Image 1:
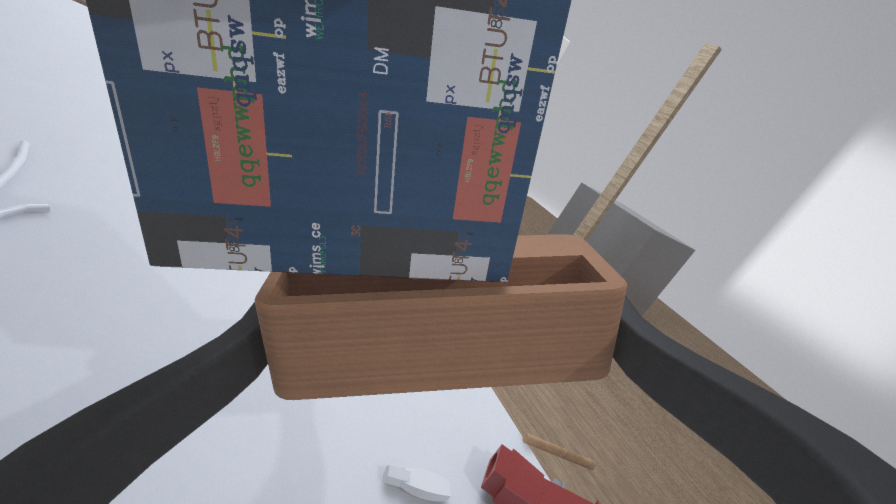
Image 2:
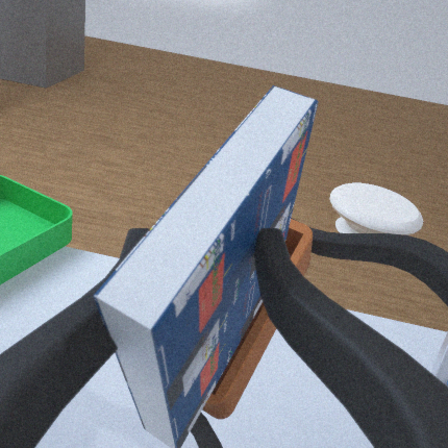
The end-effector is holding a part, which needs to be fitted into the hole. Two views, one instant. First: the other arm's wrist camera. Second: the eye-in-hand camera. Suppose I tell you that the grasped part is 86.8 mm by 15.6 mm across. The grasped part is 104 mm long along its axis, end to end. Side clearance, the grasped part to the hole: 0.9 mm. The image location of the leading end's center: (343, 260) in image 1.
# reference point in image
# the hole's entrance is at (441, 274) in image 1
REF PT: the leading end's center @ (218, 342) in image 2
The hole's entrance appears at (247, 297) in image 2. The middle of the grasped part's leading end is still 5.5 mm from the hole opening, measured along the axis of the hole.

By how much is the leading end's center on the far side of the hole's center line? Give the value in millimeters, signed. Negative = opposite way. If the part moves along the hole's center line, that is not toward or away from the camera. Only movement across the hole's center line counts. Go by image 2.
-20.3
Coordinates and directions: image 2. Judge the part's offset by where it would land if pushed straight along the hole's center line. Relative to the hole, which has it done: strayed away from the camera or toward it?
toward
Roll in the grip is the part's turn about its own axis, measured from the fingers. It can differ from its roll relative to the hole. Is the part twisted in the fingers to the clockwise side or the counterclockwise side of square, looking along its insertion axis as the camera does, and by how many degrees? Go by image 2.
the clockwise side, 31.0 degrees
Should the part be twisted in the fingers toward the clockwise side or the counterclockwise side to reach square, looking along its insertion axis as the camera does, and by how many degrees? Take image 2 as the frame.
the counterclockwise side, 31.0 degrees
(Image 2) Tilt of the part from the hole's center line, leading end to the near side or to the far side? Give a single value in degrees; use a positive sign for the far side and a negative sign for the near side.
-2.0
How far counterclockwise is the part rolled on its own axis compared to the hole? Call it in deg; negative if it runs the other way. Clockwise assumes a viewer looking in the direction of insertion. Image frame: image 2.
+1.2
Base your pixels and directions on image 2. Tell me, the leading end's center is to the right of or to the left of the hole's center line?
left
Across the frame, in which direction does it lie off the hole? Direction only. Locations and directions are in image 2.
left
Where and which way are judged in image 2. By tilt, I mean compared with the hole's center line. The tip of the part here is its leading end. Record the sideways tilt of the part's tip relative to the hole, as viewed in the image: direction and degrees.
Left, 7.7°
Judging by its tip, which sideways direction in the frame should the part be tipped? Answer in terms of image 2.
Right
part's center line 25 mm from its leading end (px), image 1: (344, 170)
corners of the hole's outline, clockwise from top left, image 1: (285, 266), (582, 255), (607, 281), (268, 297)
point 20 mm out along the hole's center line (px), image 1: (441, 205)
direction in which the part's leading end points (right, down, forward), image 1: [-0.13, 0.87, 0.47]
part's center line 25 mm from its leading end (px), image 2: (220, 316)
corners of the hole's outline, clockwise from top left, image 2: (273, 221), (303, 233), (214, 395), (180, 373)
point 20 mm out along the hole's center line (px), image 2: (245, 277)
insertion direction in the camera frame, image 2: [0.11, 0.63, 0.77]
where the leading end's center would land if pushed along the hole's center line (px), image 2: (220, 347)
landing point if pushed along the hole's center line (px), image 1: (345, 279)
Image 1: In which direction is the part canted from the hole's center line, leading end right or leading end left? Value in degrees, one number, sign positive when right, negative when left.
-6.3
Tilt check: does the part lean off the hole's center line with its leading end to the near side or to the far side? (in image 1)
far side
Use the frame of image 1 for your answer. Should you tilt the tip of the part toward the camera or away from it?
toward
